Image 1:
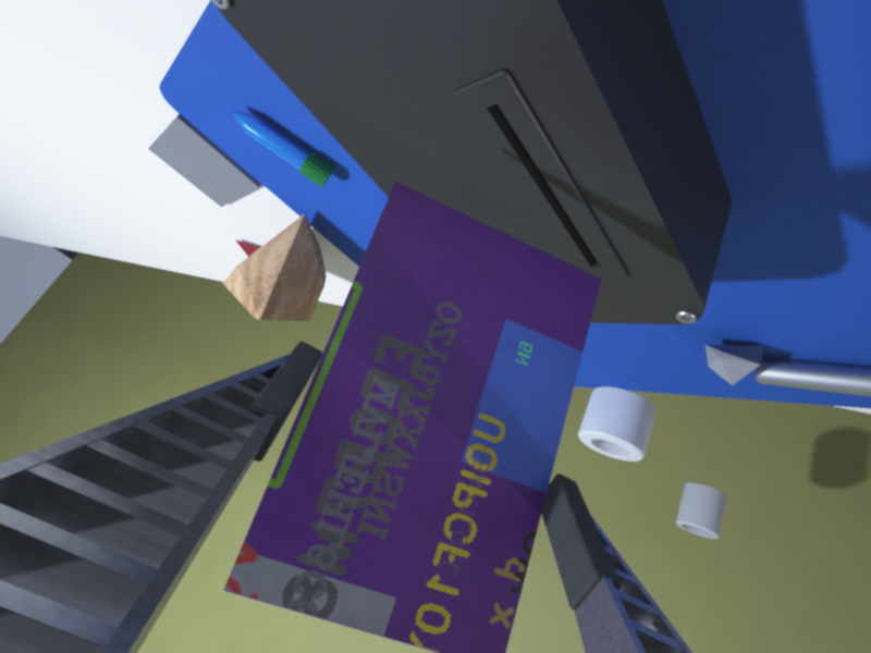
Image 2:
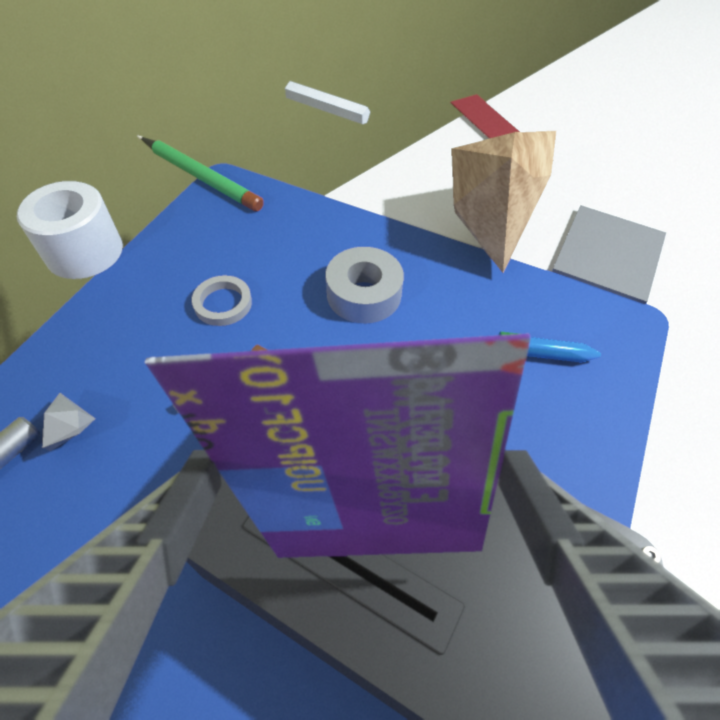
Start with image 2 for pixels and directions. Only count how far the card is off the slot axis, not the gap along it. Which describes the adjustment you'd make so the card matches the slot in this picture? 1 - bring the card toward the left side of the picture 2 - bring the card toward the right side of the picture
1

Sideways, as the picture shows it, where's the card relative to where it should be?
Too far right

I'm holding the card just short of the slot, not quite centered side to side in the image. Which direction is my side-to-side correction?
Leftward.

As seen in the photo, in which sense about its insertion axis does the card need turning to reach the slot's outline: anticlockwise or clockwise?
clockwise

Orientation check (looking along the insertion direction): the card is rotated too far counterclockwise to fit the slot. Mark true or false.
True

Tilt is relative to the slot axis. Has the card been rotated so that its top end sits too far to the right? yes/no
no

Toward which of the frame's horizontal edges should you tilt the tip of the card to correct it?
Toward the top edge

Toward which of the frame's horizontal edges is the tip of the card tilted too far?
Toward the bottom edge

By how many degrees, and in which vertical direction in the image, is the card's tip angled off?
4° down

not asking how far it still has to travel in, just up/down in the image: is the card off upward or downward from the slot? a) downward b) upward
a

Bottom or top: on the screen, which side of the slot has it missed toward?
bottom
